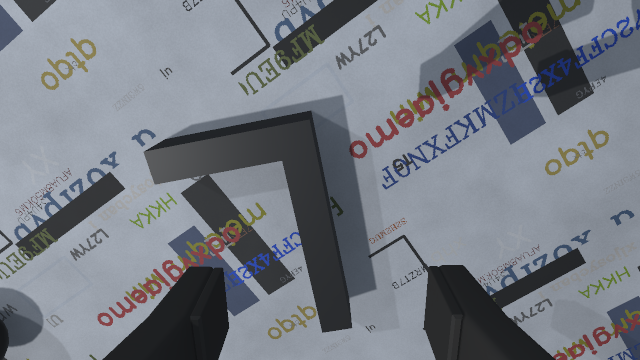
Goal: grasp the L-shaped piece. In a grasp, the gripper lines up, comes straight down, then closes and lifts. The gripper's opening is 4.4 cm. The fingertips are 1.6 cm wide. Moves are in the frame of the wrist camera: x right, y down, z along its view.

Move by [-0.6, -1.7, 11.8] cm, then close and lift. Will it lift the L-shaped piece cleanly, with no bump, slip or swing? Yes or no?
Yes

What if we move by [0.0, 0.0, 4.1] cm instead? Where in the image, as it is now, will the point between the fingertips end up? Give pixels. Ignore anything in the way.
[324, 259]

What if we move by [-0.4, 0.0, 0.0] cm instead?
[309, 296]

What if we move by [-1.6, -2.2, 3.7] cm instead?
[272, 191]

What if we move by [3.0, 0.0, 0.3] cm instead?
[457, 294]

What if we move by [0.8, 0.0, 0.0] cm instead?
[363, 296]

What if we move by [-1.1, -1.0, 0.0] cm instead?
[277, 253]
